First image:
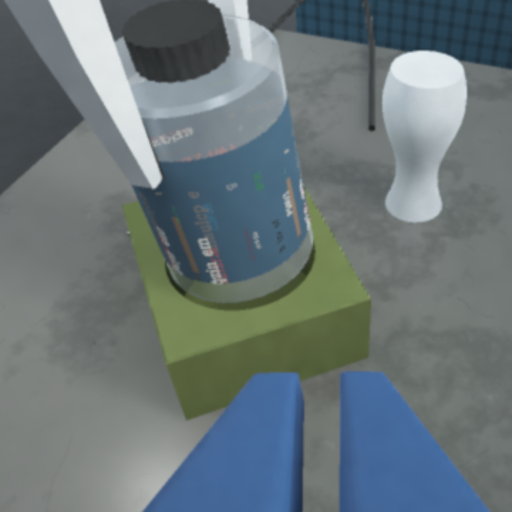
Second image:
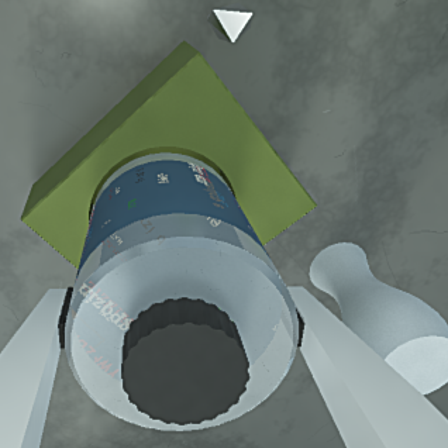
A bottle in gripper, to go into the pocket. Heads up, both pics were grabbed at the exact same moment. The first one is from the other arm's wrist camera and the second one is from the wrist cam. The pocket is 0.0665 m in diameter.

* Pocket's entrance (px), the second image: (163,219)
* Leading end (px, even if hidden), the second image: (163,223)
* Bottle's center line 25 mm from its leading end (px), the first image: (228,207)
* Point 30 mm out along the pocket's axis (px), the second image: (170,252)
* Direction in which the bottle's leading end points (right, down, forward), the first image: [0.08, 0.65, 0.75]
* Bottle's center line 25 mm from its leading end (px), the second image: (167,246)
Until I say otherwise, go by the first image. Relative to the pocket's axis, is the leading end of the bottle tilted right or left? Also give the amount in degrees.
5.3° right
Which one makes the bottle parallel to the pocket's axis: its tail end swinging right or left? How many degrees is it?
5.3° right
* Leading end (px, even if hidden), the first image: (241,249)
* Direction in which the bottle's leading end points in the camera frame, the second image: [0.01, -0.44, 0.90]
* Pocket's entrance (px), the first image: (241,253)
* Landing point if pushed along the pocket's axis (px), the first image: (242,254)
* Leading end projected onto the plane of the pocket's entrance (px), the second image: (163,221)
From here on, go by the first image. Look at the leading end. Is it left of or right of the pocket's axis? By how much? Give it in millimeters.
0.6 mm right
